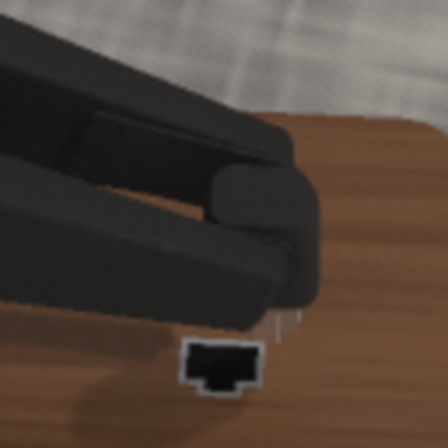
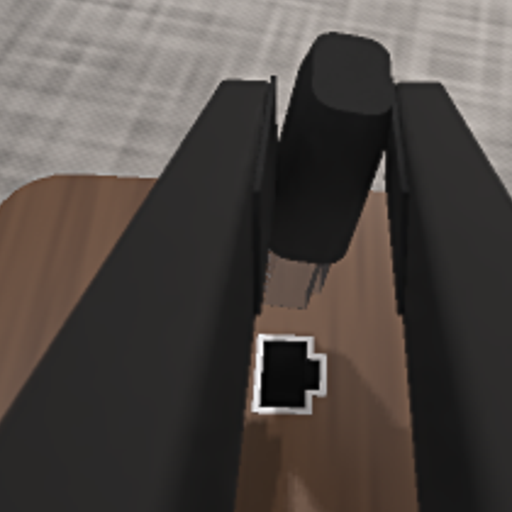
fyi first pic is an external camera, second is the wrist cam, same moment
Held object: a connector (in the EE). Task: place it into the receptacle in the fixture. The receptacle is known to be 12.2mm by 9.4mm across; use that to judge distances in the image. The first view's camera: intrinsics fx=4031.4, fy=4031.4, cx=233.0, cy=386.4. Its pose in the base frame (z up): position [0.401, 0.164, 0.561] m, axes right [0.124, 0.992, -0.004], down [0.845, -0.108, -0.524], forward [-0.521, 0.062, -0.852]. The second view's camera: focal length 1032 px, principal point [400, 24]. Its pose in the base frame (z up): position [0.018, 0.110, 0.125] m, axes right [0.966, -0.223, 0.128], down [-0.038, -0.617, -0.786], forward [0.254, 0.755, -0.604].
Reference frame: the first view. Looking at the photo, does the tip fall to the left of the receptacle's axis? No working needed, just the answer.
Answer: No
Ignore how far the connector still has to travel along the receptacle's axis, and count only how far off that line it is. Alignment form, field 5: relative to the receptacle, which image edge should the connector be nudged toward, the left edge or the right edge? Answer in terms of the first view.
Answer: Left edge
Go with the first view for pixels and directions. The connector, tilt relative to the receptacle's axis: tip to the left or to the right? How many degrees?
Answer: 1° right
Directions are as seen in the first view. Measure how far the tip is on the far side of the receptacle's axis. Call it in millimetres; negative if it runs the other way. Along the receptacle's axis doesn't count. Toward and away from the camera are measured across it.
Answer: 0.4
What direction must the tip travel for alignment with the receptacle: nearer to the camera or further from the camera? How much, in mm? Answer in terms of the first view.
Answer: 0.4 mm nearer
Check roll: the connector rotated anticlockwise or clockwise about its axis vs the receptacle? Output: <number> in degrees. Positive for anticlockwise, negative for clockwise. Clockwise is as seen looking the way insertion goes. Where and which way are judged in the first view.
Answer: 0
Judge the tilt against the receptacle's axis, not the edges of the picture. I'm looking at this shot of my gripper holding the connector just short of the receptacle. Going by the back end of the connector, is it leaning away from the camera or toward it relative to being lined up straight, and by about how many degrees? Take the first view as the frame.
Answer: Toward the camera, 8°
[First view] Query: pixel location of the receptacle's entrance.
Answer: [221, 362]
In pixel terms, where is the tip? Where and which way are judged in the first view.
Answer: [265, 313]
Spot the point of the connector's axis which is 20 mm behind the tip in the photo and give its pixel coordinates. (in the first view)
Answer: [263, 262]
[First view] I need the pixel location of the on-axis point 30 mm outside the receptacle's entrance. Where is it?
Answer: [220, 266]
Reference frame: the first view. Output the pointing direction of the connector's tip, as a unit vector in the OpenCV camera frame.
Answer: [0.03, 0.40, 0.92]
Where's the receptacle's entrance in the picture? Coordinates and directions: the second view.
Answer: [284, 373]
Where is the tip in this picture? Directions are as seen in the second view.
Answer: [286, 277]
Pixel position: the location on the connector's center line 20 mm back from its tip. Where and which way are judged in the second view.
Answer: [313, 193]
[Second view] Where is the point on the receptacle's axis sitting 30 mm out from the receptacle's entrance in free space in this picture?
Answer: [296, 251]
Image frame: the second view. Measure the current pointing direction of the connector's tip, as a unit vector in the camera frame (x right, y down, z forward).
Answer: [-0.26, 0.76, 0.59]
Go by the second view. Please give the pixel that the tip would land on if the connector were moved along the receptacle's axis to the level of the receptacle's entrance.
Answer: [280, 333]
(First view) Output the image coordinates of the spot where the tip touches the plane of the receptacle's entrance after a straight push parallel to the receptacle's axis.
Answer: [265, 360]
